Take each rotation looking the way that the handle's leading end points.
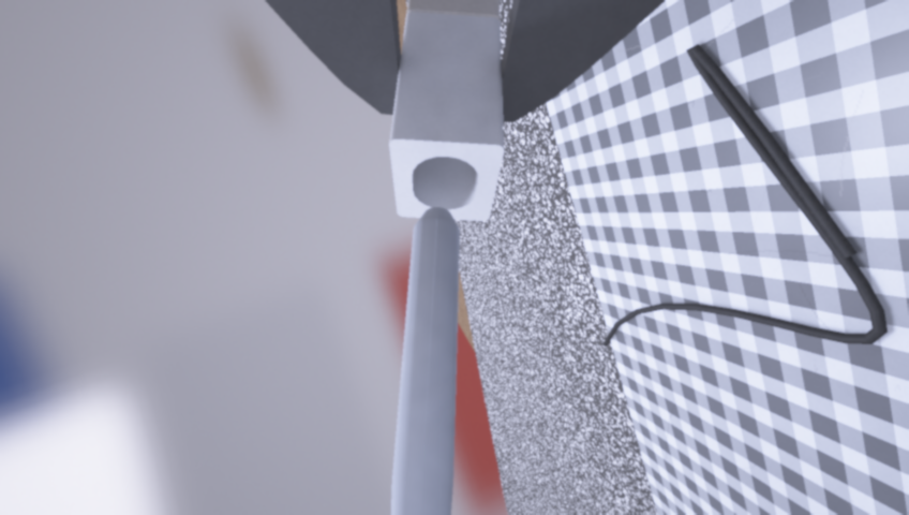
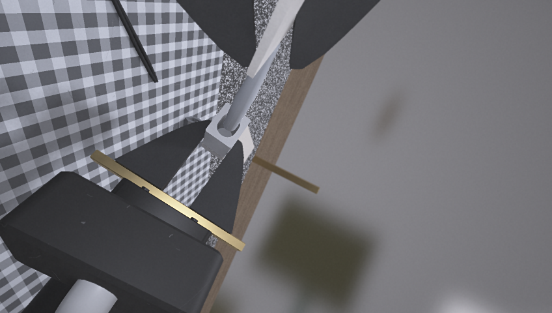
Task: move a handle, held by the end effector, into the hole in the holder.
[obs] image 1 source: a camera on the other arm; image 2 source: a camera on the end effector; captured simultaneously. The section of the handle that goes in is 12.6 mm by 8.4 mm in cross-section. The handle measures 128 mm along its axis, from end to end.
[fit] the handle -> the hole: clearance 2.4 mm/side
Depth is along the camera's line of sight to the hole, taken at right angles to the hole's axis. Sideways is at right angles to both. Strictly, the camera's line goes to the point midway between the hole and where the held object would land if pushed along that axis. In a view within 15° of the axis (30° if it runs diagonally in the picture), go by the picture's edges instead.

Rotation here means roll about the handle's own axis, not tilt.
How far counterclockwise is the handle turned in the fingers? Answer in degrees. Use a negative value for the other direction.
-31

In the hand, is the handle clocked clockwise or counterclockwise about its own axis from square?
Clockwise
